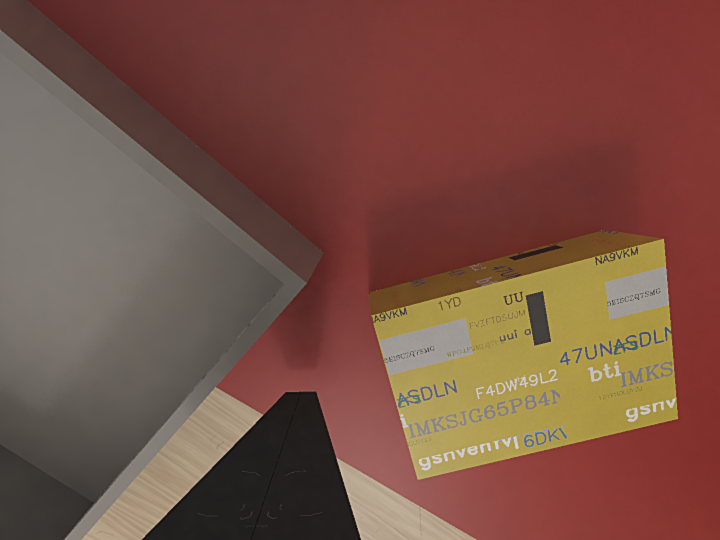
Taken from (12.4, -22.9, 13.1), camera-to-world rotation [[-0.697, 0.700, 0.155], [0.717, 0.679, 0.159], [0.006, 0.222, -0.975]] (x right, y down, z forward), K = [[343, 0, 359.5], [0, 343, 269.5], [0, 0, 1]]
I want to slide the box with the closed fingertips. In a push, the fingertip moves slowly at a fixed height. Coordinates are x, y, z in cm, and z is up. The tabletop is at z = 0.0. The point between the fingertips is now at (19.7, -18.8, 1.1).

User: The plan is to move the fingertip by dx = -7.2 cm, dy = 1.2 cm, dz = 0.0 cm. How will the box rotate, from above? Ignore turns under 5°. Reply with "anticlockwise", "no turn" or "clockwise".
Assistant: clockwise

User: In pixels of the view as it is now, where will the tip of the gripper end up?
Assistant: (458, 297)

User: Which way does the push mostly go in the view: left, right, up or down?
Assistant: right

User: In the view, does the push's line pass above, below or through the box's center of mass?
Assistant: Above it

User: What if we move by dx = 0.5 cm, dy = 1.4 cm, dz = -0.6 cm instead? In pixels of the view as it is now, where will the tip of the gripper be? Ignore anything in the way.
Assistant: (321, 422)

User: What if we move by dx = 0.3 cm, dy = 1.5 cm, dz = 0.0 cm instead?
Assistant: (324, 429)
